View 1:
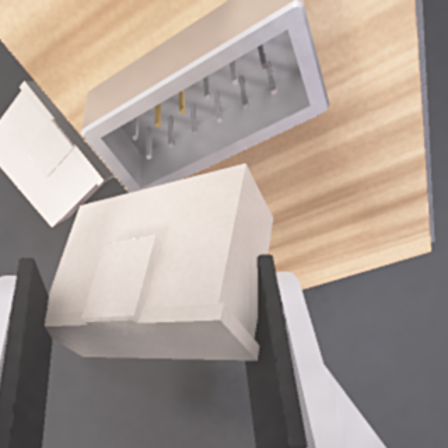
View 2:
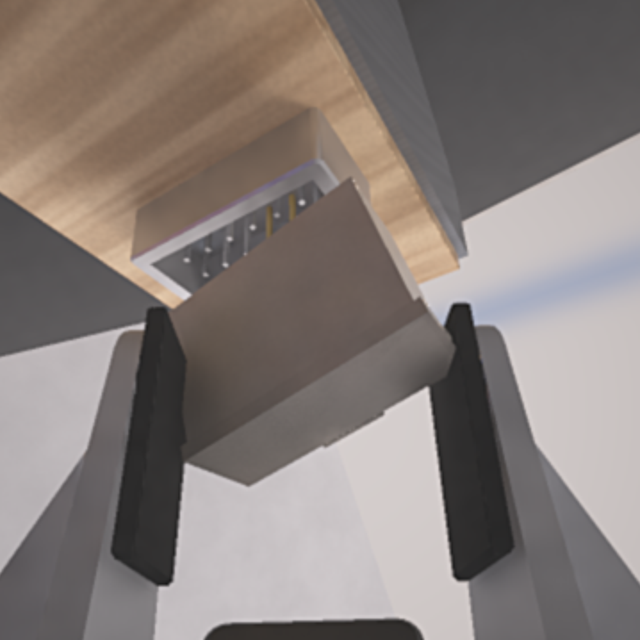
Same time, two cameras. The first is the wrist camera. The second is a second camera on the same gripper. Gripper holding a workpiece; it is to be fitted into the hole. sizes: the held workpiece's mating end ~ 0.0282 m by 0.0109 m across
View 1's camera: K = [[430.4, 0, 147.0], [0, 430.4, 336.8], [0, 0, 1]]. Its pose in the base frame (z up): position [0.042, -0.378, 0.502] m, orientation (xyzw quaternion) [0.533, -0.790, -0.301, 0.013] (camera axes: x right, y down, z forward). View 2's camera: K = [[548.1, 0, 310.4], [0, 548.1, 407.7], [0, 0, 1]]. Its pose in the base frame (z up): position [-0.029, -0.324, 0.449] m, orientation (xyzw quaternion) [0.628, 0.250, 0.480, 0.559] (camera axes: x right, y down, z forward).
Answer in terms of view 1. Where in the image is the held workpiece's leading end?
(171, 210)
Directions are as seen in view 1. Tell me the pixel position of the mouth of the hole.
(201, 122)
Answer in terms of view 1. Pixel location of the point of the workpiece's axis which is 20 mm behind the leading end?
(140, 328)
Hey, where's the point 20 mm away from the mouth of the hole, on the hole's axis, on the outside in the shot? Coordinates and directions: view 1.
(210, 222)
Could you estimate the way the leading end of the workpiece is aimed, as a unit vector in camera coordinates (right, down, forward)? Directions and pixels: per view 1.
[0.23, -0.91, 0.34]
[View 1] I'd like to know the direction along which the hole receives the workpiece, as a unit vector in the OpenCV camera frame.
[0.01, -0.87, 0.48]
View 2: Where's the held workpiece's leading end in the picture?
(277, 272)
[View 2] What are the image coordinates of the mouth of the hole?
(249, 249)
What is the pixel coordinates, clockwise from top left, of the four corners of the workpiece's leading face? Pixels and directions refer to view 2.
(165, 312), (349, 174), (390, 232), (221, 348)
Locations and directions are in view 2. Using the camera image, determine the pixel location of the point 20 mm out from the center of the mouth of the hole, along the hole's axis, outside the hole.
(247, 368)
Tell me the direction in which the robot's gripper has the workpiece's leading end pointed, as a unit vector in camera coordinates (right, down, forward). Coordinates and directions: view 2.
[-0.26, -0.81, 0.53]
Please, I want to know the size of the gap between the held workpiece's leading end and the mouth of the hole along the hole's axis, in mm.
10.4 mm
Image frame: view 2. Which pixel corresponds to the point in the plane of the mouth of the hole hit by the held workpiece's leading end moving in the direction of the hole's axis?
(276, 211)
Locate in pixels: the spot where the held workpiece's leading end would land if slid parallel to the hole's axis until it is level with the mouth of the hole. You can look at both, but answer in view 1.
(169, 163)
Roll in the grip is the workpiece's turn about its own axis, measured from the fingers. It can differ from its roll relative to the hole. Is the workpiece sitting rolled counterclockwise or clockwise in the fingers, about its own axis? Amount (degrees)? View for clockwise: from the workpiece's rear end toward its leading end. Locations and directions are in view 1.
Counterclockwise, 33°
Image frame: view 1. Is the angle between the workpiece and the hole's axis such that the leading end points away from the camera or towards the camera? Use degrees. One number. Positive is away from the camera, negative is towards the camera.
-7
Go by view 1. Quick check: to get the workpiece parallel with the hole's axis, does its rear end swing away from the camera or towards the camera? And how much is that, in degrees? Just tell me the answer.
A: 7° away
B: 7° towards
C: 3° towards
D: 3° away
B
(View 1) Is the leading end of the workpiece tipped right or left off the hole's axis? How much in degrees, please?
Right, 14°
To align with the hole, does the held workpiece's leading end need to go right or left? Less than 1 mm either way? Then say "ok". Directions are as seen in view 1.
Right
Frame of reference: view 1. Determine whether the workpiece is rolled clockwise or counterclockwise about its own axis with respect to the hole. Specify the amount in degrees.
0°
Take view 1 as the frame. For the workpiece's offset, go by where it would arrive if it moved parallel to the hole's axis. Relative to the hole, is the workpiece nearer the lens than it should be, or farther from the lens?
Farther
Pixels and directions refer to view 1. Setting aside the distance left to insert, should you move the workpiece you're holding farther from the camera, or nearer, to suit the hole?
Nearer
